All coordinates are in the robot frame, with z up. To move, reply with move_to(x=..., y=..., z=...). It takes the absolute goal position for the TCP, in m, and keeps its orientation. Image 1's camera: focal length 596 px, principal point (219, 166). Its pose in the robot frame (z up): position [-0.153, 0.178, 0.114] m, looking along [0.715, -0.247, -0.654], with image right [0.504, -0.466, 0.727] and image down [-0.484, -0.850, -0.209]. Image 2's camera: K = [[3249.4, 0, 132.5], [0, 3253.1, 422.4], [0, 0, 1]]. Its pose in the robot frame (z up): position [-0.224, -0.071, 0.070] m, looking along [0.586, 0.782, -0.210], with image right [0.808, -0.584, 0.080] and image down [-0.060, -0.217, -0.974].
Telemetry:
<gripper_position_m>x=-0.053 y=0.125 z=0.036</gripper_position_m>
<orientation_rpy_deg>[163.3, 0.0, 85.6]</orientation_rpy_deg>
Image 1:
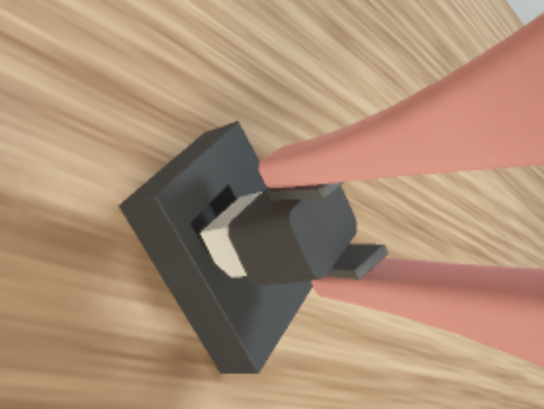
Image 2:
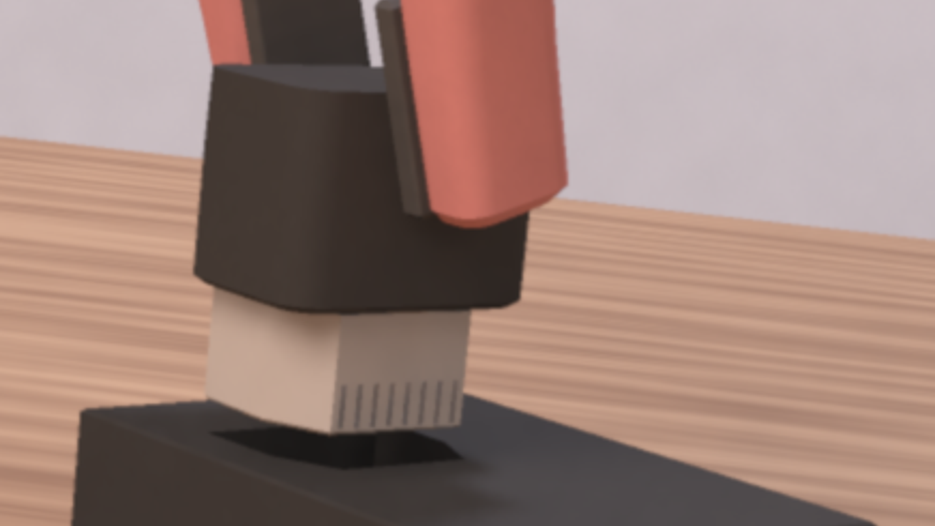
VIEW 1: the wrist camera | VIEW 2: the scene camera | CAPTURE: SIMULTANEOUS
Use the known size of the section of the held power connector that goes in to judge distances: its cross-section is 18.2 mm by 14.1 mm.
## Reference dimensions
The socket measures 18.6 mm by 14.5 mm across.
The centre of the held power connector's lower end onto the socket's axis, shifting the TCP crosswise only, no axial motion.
move_to(x=-0.050, y=0.127, z=0.036)
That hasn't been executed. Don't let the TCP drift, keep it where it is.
move_to(x=-0.053, y=0.125, z=0.036)
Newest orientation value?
[163.3, 0.0, 85.6]
